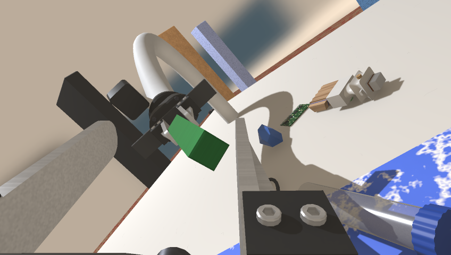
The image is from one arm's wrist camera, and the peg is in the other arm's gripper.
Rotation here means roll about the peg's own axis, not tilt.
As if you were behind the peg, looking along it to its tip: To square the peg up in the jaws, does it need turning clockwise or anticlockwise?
Anticlockwise
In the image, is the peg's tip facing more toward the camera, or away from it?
Toward
